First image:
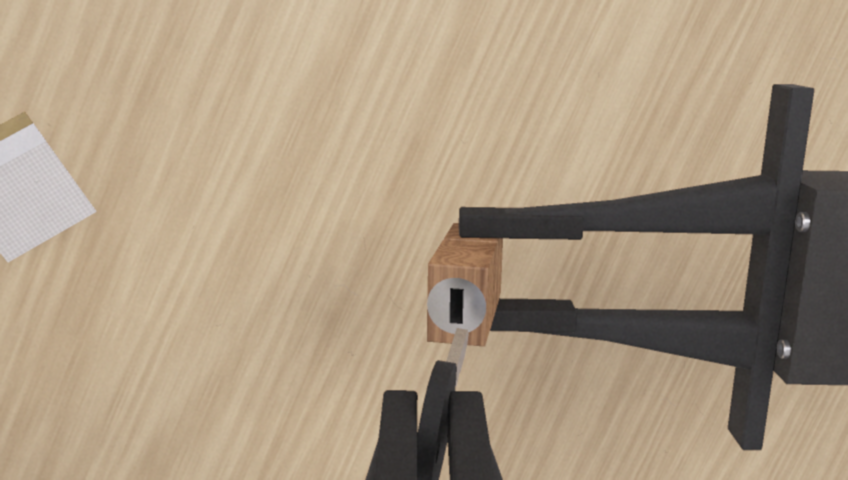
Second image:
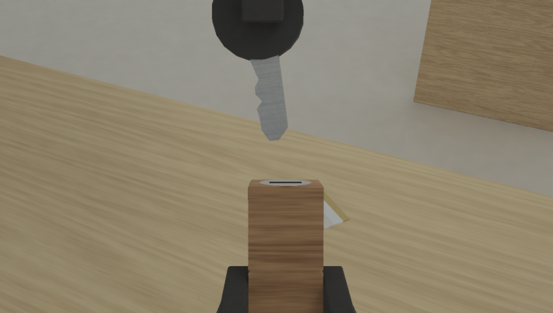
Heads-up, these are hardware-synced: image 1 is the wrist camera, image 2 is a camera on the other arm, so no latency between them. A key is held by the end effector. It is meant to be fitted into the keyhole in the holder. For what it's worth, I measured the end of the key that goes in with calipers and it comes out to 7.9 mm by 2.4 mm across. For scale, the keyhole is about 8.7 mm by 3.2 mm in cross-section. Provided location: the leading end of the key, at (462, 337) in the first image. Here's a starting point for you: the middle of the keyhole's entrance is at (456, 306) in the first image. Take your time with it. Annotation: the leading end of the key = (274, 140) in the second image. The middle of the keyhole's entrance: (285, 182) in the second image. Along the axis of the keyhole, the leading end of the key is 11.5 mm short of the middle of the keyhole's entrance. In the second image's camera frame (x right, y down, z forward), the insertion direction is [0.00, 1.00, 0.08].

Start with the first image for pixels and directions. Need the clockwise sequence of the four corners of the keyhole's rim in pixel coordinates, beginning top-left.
(450, 287), (463, 288), (462, 324), (449, 323)
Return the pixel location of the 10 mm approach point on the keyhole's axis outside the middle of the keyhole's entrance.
(449, 321)
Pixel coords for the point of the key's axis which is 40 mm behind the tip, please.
(427, 451)
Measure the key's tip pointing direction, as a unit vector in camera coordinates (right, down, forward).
[0.19, -0.39, 0.90]
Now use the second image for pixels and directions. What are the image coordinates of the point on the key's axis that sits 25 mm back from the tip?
(261, 44)
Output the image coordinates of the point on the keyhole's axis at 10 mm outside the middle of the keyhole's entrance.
(285, 145)
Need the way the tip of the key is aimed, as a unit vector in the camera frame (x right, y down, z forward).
[0.13, 0.99, 0.07]
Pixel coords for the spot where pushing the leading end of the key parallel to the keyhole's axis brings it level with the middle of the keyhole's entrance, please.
(274, 184)
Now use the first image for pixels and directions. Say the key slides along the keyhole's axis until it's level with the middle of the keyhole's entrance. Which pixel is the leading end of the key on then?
(469, 318)
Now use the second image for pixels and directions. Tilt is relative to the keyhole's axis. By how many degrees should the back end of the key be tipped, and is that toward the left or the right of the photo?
7.4°, toward the right.
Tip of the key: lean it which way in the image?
Left
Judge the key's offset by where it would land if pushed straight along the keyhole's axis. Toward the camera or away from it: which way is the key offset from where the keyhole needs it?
Toward
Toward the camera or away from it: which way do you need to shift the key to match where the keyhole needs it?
Away
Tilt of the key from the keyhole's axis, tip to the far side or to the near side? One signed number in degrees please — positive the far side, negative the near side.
-0.4
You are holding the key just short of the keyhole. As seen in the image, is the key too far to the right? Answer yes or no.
No
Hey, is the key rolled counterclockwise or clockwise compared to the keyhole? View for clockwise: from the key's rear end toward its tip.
Clockwise
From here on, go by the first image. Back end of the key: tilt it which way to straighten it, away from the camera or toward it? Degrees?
Toward the camera, 7.2°
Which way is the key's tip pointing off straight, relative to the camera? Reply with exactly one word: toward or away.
toward
